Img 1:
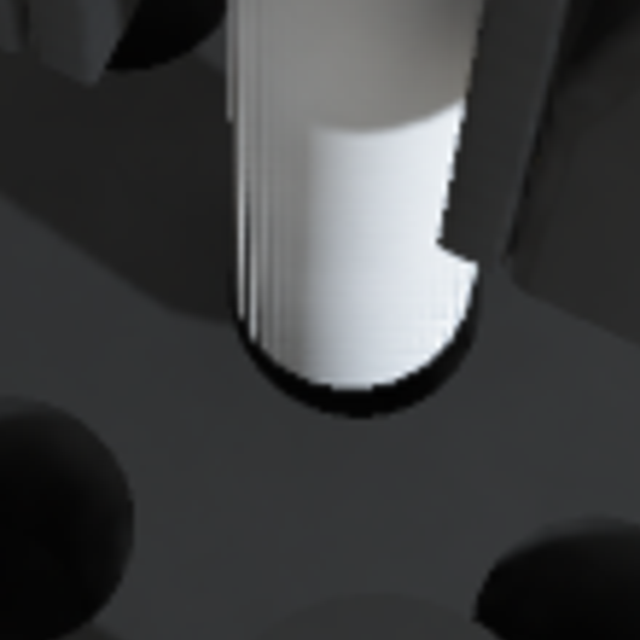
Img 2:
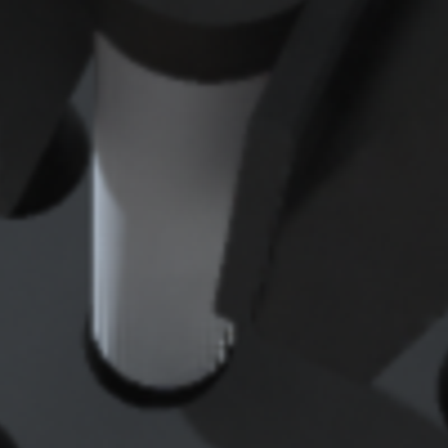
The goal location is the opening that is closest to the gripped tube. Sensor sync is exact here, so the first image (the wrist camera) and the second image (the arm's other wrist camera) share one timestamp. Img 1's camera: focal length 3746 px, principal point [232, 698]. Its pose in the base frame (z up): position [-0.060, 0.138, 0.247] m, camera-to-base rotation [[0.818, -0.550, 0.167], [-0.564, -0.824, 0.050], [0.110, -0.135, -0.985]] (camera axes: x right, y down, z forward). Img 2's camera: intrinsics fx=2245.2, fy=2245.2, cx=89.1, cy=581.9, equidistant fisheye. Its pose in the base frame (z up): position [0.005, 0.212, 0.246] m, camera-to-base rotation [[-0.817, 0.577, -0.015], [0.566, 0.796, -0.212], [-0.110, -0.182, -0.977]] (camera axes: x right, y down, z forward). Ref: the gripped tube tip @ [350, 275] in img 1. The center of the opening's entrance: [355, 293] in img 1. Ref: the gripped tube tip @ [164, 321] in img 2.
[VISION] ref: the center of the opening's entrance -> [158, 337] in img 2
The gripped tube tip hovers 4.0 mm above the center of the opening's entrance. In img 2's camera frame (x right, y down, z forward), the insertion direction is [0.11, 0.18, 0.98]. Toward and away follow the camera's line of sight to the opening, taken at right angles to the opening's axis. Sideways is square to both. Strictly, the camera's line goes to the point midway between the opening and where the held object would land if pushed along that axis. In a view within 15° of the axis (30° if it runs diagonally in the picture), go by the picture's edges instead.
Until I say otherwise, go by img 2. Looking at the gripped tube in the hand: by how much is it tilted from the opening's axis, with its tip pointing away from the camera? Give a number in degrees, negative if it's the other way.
3

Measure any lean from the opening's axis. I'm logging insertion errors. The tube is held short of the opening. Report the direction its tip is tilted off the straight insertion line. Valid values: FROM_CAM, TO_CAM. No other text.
FROM_CAM

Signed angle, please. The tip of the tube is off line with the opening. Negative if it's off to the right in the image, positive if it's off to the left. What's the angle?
6°

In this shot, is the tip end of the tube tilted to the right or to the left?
It's tilted to the left.
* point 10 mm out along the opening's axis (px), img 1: [386, 241]
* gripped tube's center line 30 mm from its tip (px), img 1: [374, 73]
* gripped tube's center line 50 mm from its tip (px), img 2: [191, 91]
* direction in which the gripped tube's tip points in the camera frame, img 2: [0.00, 0.16, 0.99]
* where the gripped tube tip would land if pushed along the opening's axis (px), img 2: [168, 335]
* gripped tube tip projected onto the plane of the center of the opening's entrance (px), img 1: [339, 295]

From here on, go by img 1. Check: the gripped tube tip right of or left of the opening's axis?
left
